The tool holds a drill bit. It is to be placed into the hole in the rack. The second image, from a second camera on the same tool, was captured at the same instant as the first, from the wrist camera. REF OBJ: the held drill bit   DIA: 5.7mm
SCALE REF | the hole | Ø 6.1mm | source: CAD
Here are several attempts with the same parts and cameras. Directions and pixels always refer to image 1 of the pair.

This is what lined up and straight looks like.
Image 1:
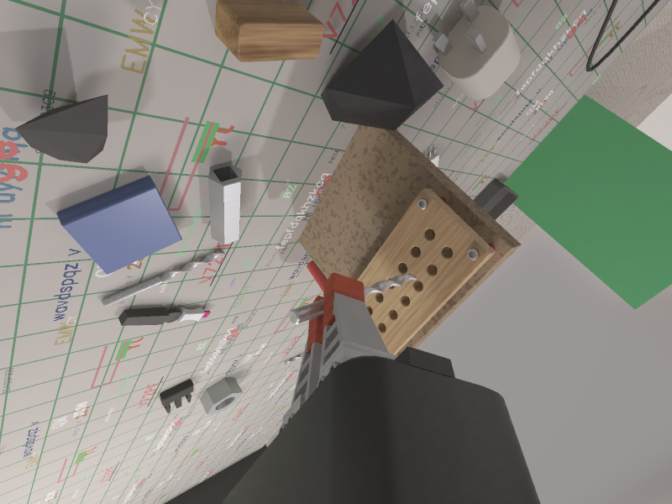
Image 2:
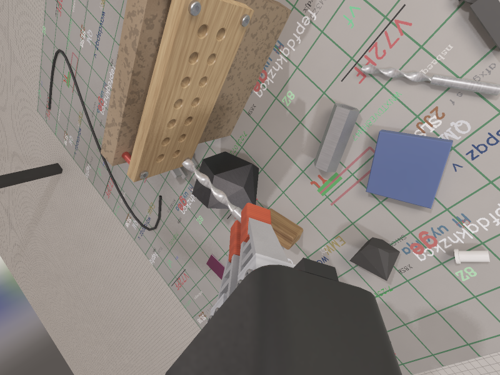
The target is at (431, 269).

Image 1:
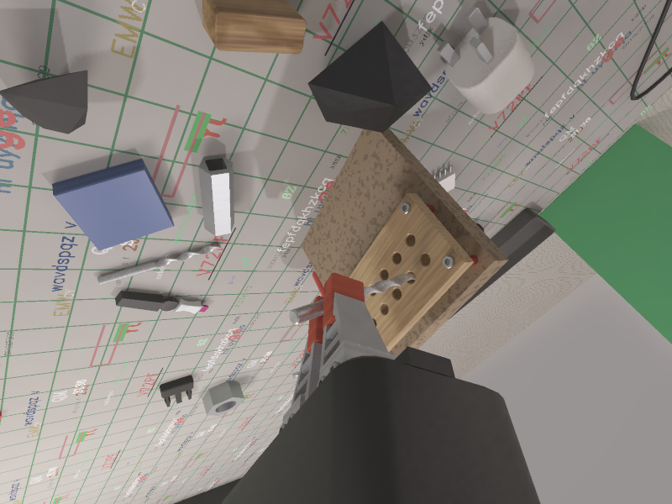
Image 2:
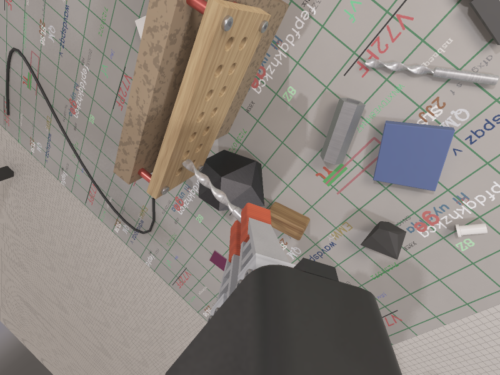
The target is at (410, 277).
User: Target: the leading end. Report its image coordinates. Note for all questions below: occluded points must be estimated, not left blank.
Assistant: (411, 276)

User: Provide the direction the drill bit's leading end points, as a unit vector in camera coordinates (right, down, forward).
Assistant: [0.70, -0.15, 0.70]

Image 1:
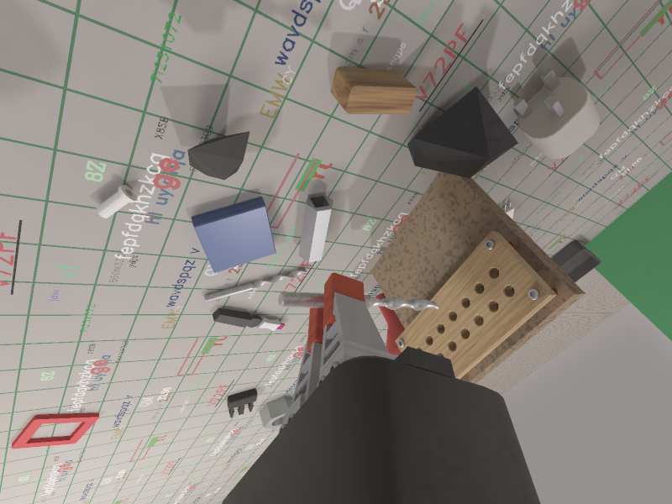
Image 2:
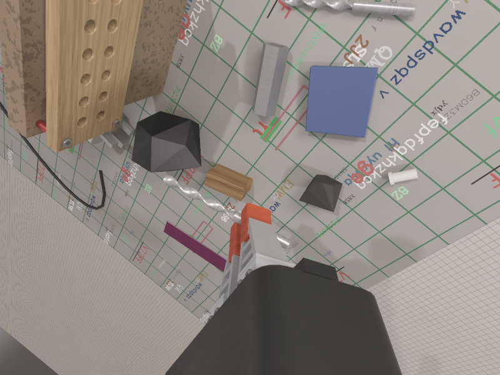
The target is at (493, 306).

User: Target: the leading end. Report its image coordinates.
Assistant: (434, 305)

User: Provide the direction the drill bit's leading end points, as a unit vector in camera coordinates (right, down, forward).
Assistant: [0.88, 0.09, 0.47]

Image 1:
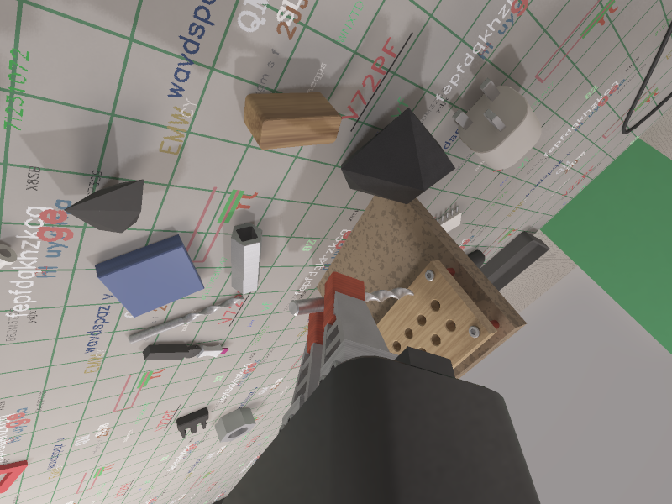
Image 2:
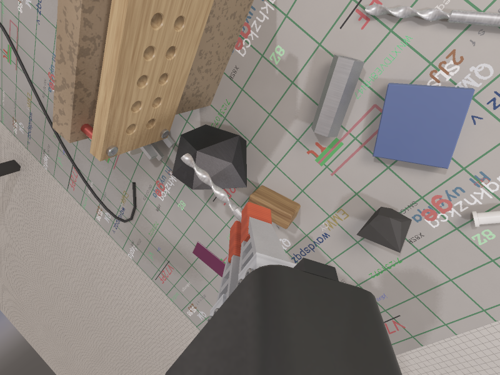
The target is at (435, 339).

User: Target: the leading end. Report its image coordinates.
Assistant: (409, 292)

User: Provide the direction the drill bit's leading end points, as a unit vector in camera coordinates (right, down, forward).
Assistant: [0.69, 0.00, 0.72]
